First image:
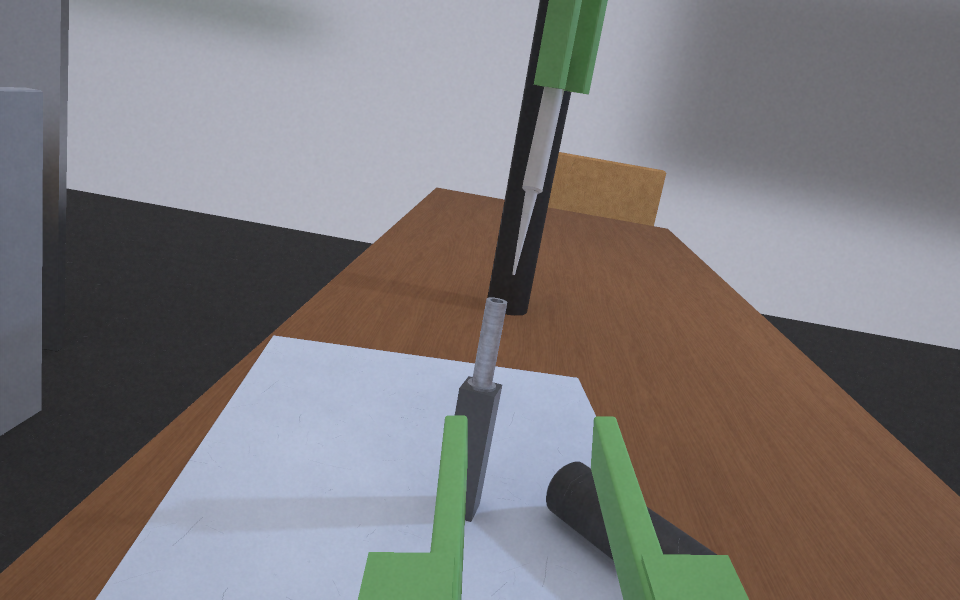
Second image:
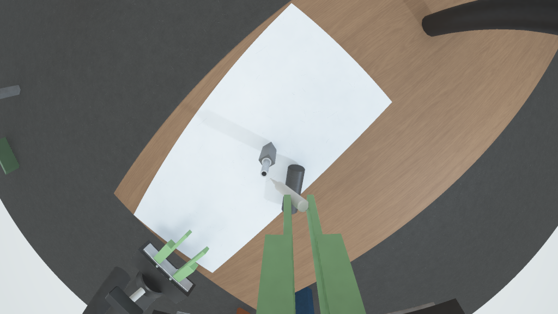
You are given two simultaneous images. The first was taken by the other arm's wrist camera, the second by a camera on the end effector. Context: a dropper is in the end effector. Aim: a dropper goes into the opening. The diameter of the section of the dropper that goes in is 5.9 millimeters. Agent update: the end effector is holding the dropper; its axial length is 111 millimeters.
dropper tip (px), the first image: (513, 274)
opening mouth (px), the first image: (496, 300)
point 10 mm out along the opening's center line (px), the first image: (500, 280)
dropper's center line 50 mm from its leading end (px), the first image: (535, 173)
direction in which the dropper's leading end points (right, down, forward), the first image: [-0.22, 0.97, -0.09]
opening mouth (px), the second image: (264, 173)
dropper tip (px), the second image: (269, 178)
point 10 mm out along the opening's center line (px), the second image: (263, 177)
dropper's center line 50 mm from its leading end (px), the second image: (281, 187)
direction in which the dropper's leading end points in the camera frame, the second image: [-0.29, -0.12, 0.95]
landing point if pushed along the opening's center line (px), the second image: (270, 174)
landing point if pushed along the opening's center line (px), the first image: (508, 299)
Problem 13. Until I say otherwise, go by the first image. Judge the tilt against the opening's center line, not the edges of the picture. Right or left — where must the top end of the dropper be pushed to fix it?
It must be pushed to the left.
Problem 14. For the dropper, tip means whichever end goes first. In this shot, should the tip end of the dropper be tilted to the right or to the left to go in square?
It should be tilted to the right.
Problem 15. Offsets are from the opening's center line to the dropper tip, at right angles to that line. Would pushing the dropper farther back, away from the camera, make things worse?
Yes
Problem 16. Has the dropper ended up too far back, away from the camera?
Yes
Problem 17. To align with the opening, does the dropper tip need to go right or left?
left
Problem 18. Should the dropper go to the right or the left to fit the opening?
It should go to the left.
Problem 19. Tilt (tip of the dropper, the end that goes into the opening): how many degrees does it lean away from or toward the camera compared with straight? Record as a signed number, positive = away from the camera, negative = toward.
-21°
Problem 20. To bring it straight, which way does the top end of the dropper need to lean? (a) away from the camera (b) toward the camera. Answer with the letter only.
b
